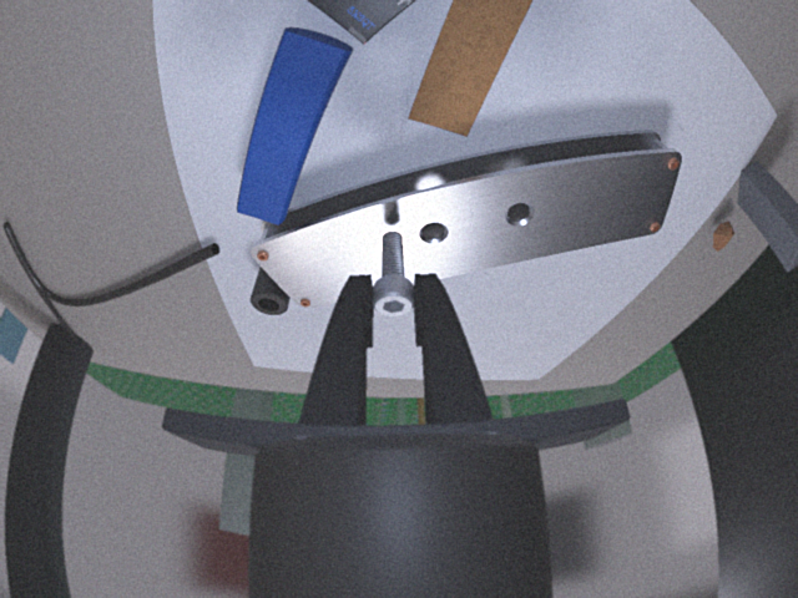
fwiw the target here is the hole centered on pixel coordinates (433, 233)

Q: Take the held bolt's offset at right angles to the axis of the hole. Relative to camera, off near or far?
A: Near
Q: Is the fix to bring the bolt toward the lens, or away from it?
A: Away from the lens, 4.0 mm.
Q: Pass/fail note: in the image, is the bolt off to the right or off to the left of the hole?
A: Off to the left
